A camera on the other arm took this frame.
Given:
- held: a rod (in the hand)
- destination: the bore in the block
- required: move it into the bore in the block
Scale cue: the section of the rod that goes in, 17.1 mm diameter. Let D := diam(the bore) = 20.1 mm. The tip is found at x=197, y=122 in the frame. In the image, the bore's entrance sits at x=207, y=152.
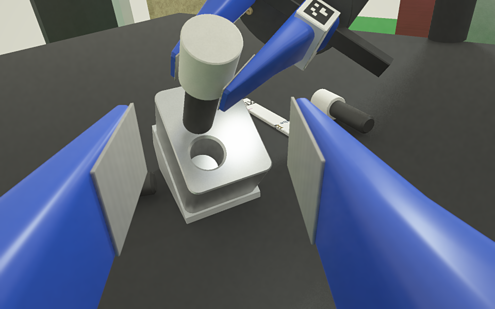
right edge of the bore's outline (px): x=224, y=156
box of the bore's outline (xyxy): [190, 137, 224, 168]
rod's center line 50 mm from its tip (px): x=206, y=69
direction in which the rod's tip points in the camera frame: [-0.21, 0.37, 0.90]
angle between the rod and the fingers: 92 deg
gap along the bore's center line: 10.5 mm
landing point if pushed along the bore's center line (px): x=196, y=130
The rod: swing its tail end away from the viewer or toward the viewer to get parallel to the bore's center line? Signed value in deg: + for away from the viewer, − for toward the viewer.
1
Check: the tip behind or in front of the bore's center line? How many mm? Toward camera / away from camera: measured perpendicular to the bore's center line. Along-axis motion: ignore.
behind, 12.6 mm
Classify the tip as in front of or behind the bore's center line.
behind
